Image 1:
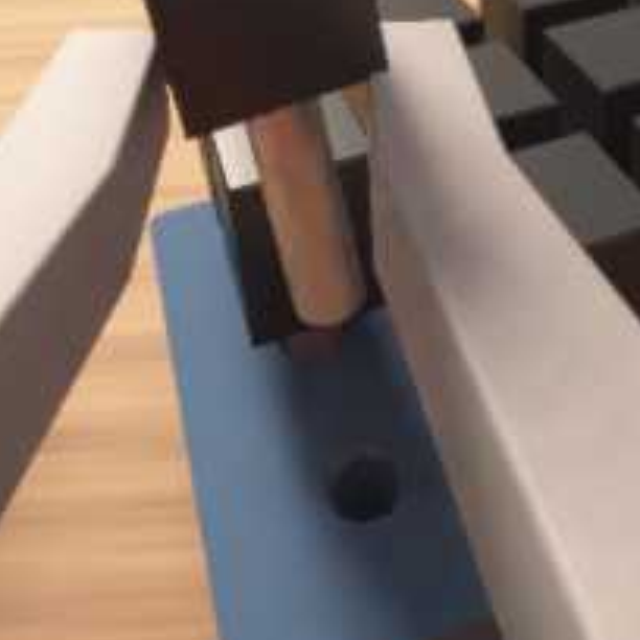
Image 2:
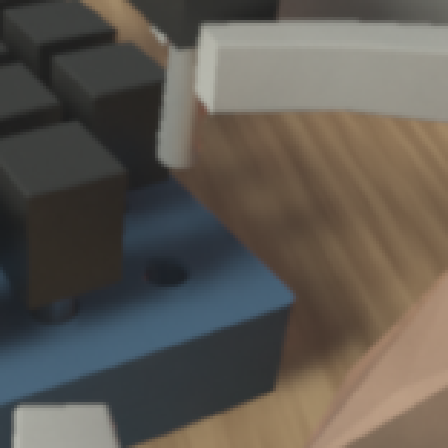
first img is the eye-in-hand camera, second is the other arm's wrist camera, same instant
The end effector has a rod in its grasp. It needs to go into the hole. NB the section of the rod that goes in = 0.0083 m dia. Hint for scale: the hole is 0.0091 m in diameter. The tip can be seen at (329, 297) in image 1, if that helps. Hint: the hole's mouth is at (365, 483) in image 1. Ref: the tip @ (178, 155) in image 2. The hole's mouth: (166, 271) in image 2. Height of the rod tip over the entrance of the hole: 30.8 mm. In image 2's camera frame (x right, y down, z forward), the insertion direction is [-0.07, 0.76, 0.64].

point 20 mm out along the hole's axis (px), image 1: (352, 367)
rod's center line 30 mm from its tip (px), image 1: (274, 78)
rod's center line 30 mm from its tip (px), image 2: (195, 24)
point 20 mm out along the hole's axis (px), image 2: (173, 195)
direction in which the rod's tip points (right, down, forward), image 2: [-0.09, 0.69, 0.71]
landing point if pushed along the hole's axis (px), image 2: (167, 276)
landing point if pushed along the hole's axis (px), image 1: (351, 482)
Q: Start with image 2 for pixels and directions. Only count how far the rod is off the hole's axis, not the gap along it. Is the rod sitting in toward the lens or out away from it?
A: in
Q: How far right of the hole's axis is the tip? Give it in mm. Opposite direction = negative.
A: 0.3
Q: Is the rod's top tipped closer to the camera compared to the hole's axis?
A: yes
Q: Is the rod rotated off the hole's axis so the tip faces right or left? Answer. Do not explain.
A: left
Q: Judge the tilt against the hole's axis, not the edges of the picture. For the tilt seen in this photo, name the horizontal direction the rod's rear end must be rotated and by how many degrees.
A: Left, 2°
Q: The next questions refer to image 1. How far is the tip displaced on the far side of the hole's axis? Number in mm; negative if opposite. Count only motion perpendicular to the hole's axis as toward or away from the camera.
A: 0.4
